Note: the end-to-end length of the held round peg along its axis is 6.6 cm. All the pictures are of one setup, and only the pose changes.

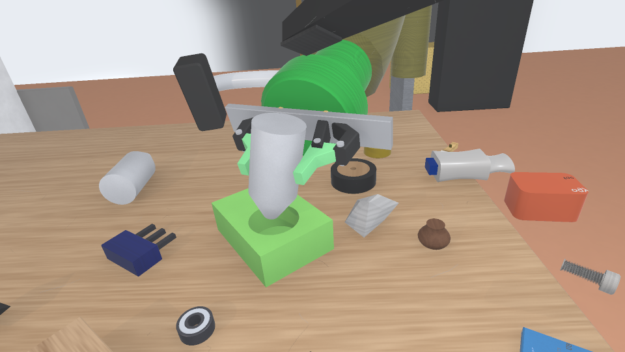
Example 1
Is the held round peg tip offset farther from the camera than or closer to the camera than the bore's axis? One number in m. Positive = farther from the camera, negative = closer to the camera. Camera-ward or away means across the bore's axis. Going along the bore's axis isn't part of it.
-0.002

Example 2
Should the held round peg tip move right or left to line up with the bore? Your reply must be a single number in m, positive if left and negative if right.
-0.001

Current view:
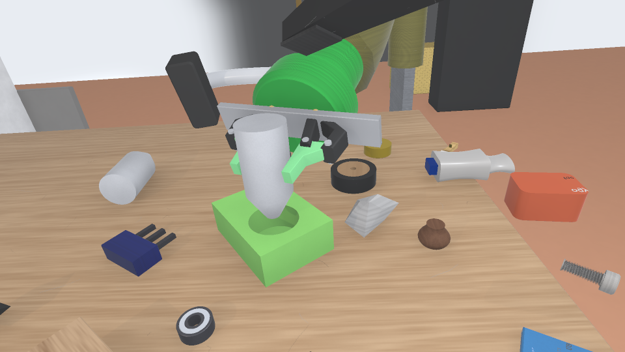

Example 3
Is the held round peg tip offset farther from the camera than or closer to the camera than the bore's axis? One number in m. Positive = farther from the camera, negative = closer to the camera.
0.000

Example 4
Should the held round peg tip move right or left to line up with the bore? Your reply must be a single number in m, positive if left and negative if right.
0.000

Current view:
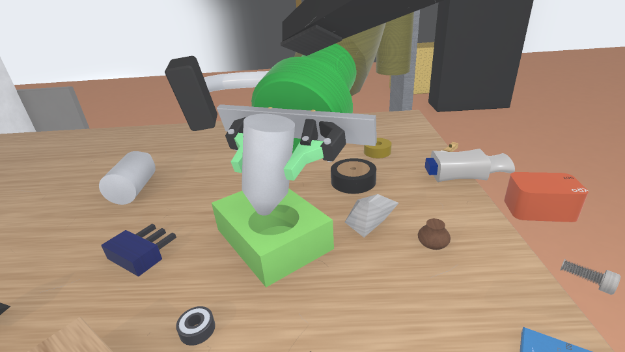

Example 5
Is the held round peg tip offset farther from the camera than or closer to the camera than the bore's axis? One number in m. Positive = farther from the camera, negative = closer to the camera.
0.010

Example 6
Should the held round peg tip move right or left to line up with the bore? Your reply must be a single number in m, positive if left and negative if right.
-0.006
